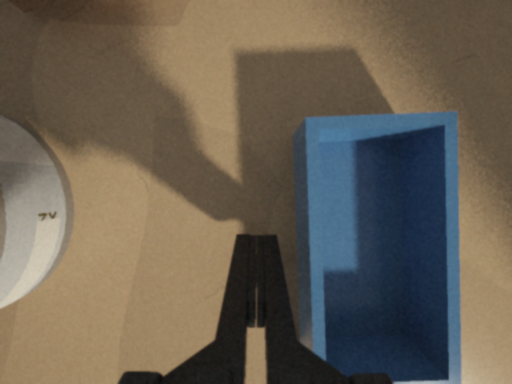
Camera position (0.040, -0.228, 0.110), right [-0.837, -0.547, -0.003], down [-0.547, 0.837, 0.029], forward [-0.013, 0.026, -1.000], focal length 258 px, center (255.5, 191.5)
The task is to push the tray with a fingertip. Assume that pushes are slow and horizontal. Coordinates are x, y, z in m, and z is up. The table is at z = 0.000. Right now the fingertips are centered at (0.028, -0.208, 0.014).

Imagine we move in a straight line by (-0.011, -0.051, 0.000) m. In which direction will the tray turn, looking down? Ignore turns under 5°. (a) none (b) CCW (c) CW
c

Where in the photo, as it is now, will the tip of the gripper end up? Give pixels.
(357, 149)

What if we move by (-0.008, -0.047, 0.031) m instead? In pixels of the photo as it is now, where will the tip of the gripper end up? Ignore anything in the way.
(386, 135)

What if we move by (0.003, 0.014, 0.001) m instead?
(230, 273)

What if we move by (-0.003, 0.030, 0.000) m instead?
(220, 317)

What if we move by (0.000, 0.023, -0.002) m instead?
(223, 296)
